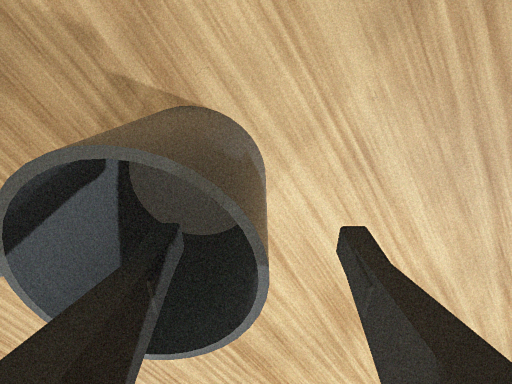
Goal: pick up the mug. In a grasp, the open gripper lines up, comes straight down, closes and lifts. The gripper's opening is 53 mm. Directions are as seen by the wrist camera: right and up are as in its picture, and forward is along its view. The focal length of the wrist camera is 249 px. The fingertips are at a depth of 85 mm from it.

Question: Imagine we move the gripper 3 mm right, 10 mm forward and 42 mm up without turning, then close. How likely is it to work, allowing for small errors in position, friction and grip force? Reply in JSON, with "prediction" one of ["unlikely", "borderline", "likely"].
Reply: {"prediction": "unlikely"}
